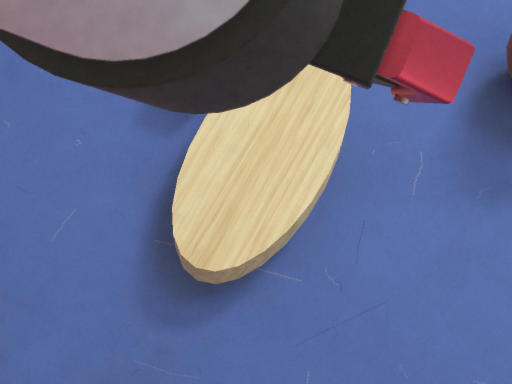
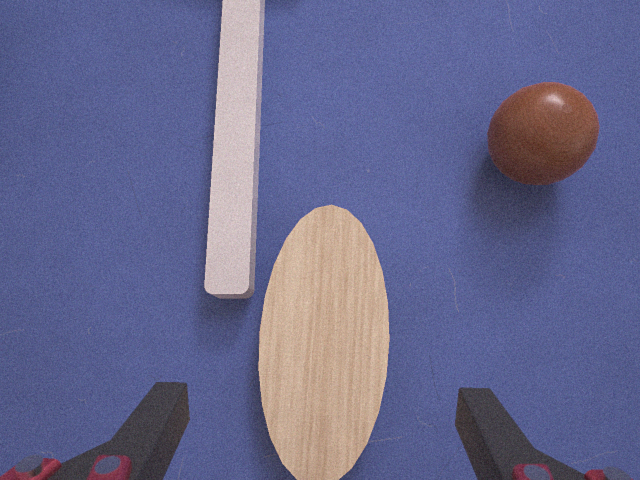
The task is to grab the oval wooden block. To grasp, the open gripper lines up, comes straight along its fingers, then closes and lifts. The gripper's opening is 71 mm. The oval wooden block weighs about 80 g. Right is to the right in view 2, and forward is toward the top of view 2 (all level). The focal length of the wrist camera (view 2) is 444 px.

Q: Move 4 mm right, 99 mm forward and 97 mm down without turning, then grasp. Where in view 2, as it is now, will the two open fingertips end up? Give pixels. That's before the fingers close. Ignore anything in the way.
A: (262, 186) and (395, 188)

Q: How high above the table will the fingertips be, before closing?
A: 33 mm

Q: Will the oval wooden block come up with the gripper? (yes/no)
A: no
